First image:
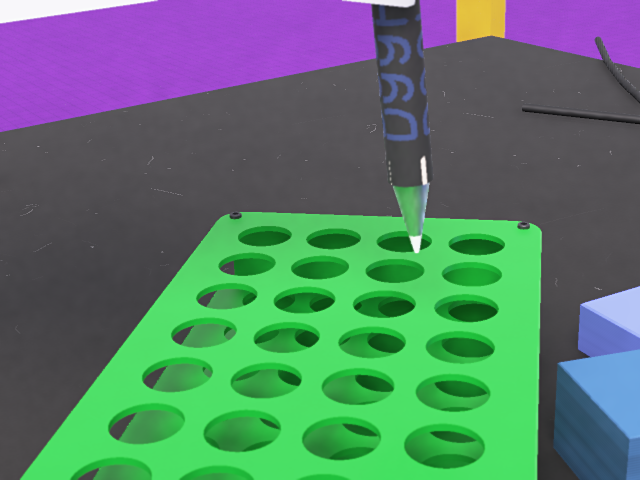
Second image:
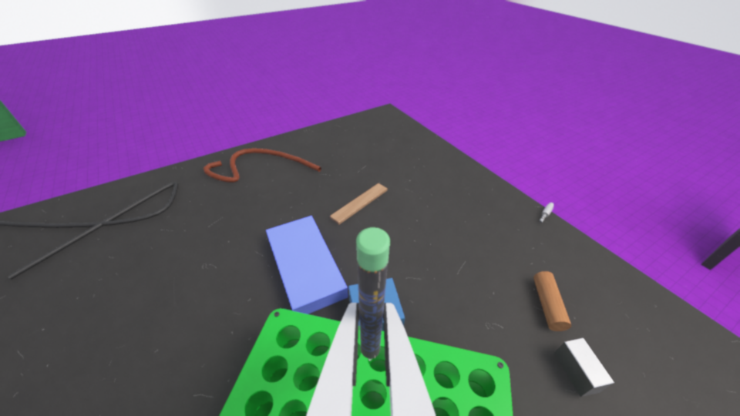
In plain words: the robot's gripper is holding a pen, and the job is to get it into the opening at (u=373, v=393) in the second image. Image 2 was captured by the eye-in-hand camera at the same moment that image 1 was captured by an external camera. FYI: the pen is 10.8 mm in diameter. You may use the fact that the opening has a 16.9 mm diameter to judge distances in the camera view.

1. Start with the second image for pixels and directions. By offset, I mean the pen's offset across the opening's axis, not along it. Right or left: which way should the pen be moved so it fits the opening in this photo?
right
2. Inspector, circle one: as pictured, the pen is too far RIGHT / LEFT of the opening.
Left
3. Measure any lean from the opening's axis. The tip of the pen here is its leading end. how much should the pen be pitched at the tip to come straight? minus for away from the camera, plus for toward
+4°
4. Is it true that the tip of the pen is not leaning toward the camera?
Yes
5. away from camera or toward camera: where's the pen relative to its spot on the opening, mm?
away from camera, 11 mm
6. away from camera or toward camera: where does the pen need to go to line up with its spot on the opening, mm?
toward camera, 11 mm
